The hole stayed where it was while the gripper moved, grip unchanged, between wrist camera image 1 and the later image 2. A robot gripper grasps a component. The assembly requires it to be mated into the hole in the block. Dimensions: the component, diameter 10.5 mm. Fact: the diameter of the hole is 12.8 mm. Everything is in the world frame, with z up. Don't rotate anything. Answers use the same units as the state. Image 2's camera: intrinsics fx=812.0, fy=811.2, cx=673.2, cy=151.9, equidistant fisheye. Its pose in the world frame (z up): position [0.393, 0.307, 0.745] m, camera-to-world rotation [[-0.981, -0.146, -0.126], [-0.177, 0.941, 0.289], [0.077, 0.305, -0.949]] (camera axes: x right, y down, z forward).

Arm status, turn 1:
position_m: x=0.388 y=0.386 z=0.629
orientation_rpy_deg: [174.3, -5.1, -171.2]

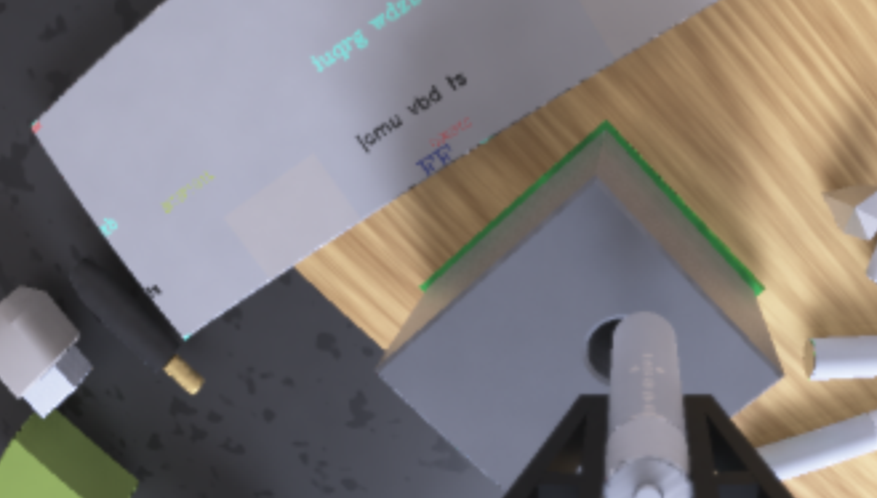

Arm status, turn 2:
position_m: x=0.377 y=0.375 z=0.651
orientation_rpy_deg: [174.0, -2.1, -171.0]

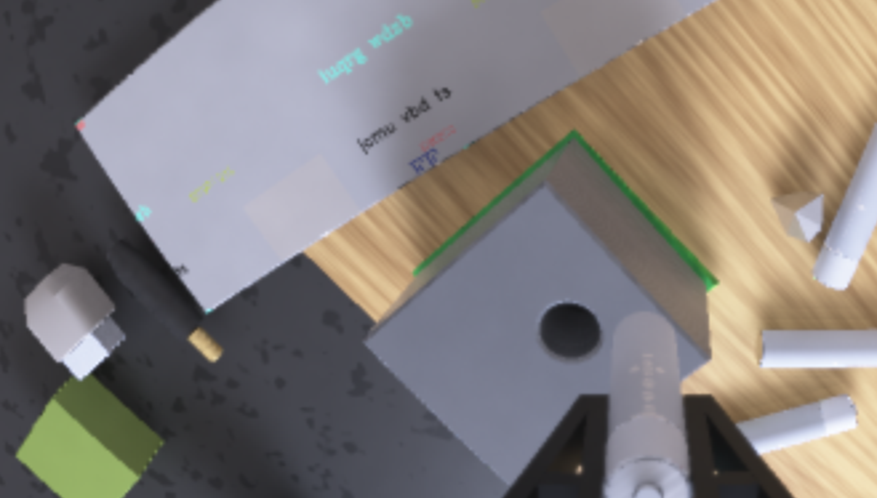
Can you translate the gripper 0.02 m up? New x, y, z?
x=0.377 y=0.375 z=0.671
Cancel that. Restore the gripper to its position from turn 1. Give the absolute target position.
x=0.388 y=0.386 z=0.629
